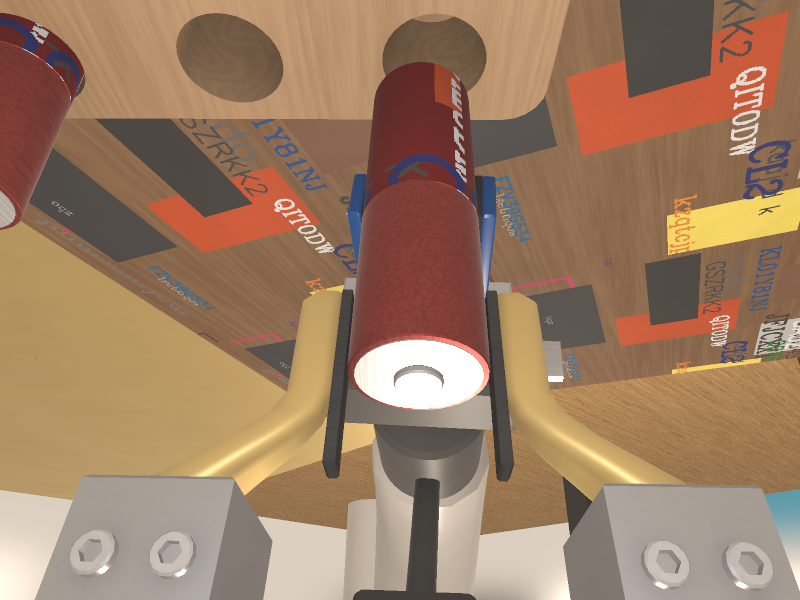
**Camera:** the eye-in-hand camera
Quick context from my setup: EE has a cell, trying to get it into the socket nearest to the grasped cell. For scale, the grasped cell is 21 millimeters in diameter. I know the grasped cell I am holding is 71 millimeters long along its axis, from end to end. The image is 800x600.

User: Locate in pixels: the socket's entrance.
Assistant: (434, 61)

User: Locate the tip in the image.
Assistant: (421, 105)

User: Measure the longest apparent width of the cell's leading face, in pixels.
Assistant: 94 px

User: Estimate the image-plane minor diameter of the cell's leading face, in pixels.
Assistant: 83 px

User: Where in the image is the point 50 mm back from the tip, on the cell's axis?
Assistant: (419, 274)

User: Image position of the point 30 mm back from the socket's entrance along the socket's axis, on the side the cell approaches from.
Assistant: (436, 163)

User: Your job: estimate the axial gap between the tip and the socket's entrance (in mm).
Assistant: 7 mm

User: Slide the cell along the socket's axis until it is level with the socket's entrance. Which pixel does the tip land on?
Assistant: (421, 83)

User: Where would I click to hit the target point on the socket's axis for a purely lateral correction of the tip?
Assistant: (434, 84)

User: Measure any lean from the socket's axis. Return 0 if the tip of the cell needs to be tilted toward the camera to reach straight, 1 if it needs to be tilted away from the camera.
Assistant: 0

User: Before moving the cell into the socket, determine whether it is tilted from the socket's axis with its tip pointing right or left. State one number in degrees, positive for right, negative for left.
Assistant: 0

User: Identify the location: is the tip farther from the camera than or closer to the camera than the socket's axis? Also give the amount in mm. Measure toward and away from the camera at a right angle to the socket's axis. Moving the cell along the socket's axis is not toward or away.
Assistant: farther, 6 mm

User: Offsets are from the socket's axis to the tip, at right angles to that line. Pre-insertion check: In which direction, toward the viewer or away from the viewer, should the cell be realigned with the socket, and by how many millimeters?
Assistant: Toward the viewer, 6 mm
